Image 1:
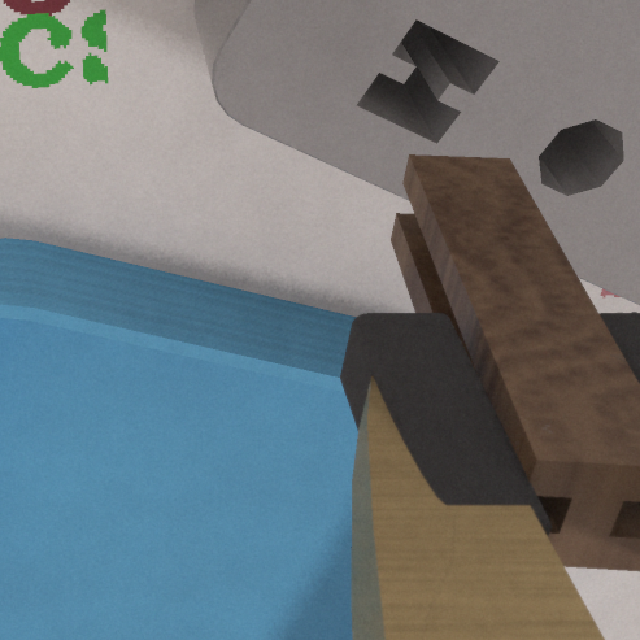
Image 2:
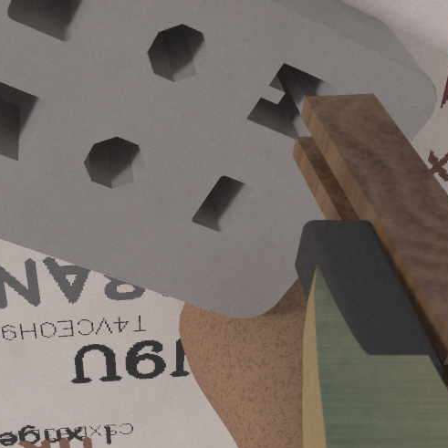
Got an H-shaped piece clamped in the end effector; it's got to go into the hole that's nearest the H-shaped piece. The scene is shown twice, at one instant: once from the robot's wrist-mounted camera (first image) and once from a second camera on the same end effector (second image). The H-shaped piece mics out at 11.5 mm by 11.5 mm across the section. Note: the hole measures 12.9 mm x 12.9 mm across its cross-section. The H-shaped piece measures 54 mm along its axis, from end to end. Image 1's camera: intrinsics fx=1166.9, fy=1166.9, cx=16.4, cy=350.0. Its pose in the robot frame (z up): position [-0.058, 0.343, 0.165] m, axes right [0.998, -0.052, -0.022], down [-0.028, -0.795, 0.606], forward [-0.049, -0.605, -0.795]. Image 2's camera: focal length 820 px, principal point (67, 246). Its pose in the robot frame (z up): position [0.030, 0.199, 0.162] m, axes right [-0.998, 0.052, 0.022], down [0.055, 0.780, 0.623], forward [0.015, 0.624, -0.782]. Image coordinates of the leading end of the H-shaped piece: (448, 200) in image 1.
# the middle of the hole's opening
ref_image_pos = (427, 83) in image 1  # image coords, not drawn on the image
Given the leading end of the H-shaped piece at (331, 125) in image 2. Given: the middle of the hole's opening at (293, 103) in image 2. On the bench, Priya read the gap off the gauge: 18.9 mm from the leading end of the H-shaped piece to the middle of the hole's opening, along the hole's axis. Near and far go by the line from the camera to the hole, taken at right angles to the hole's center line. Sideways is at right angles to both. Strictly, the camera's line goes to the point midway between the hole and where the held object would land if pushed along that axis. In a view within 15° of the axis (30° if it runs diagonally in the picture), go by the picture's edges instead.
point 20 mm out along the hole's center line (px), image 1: (471, 157)
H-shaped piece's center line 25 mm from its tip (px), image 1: (500, 316)
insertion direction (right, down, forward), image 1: [0.02, -0.61, 0.79]
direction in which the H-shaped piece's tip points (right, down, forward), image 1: [0.09, -0.58, 0.81]
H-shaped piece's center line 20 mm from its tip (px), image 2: (376, 196)
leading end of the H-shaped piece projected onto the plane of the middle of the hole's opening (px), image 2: (303, 73)
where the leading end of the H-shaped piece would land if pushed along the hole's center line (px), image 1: (409, 128)
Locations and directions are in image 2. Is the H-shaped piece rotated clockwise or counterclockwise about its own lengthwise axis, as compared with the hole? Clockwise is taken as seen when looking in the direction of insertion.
counterclockwise
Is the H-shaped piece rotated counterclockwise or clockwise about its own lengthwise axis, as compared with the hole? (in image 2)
counterclockwise
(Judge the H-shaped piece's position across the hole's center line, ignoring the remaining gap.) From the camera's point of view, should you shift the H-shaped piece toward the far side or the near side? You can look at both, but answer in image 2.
The far side
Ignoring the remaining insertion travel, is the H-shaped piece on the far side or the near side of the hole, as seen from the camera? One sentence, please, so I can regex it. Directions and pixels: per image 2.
It is on the near side.
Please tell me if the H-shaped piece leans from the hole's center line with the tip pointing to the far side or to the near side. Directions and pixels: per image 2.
near side
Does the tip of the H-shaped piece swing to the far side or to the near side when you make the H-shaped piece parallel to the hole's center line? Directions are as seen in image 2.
far side
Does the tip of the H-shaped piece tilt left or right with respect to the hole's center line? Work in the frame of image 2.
left
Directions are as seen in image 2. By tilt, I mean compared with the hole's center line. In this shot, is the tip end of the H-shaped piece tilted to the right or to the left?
It's tilted to the left.
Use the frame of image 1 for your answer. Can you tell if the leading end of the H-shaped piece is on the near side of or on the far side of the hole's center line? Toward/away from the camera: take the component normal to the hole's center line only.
far side
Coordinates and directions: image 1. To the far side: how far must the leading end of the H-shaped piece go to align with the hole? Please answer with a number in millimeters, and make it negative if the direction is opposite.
-4.5
